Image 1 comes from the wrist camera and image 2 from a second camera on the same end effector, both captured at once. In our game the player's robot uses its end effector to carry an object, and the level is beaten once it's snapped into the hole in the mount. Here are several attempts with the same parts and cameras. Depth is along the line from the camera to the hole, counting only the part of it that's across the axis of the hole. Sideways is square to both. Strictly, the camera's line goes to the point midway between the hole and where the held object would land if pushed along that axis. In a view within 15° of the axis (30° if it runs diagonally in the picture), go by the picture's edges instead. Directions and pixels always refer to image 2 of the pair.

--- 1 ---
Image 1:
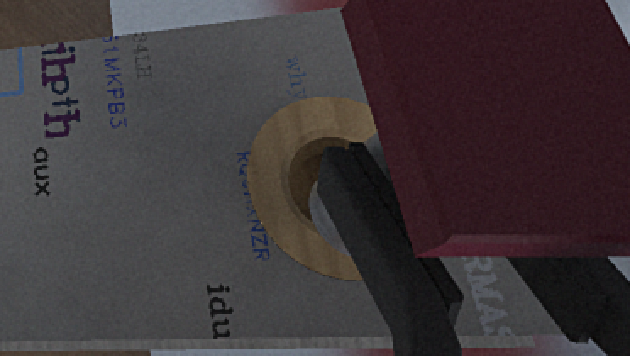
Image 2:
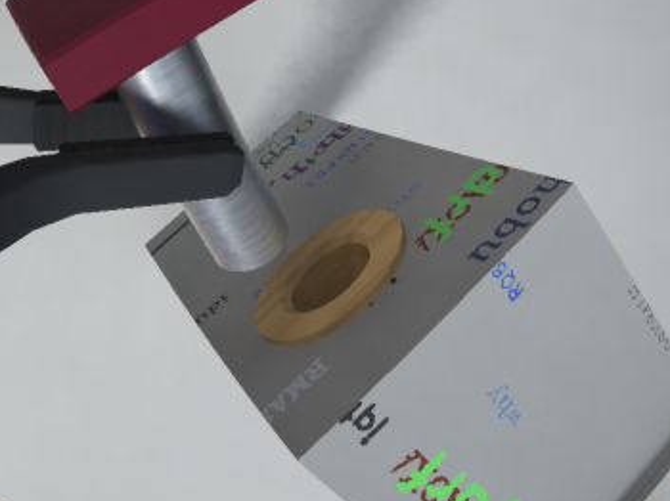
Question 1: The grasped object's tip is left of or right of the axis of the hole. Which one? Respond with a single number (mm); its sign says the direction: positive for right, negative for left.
-4.7
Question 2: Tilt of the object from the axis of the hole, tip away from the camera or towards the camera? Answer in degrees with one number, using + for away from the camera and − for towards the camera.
18.7
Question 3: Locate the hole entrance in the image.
(325, 271)

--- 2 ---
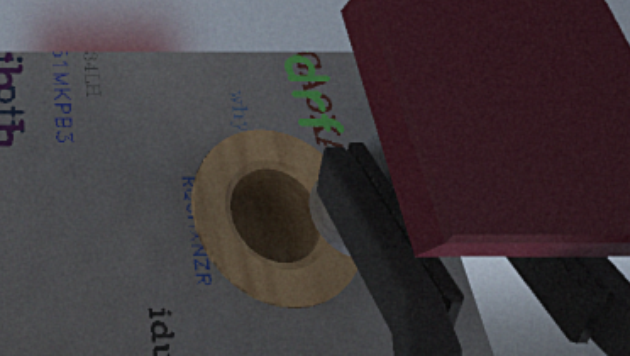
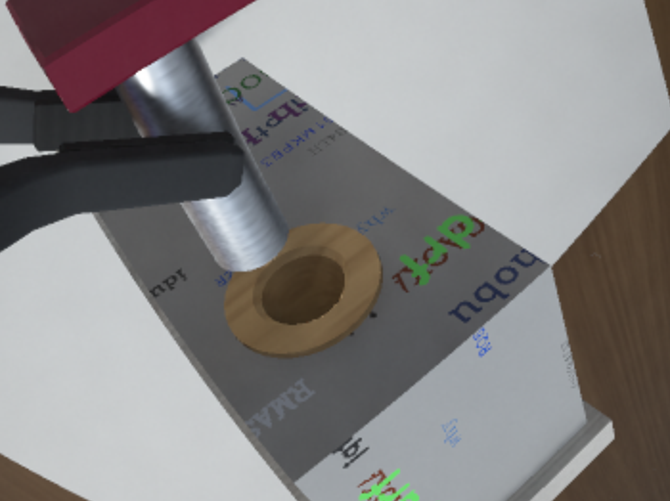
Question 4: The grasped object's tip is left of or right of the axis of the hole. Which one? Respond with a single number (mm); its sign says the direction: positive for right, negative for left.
-2.8
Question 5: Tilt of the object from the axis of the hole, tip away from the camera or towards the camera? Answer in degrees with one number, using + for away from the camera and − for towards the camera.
0.0
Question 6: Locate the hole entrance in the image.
(300, 284)

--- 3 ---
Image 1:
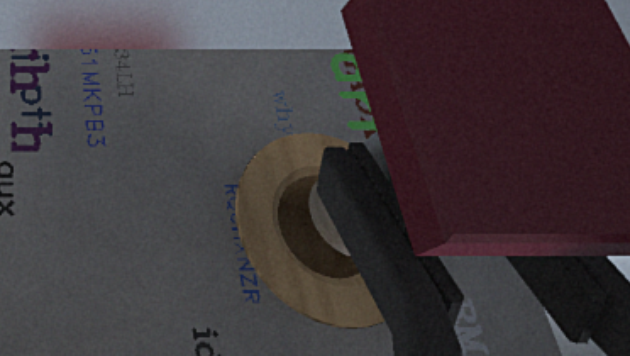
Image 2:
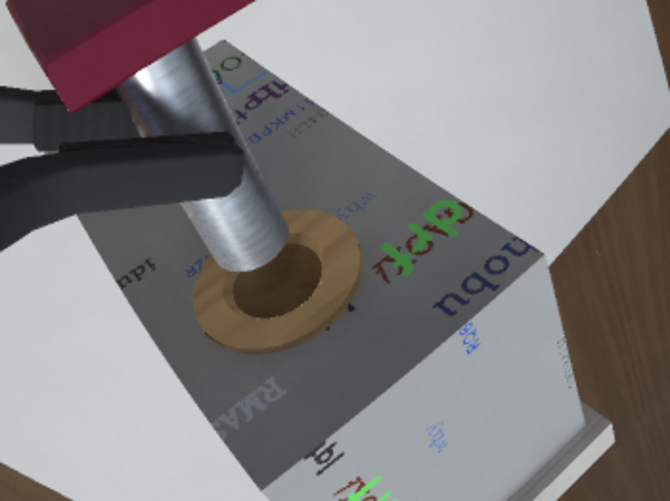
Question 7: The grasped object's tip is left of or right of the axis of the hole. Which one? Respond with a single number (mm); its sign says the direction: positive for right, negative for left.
-0.4
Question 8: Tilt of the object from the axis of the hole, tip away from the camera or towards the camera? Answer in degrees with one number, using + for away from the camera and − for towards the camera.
0.0
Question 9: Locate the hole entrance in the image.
(273, 274)
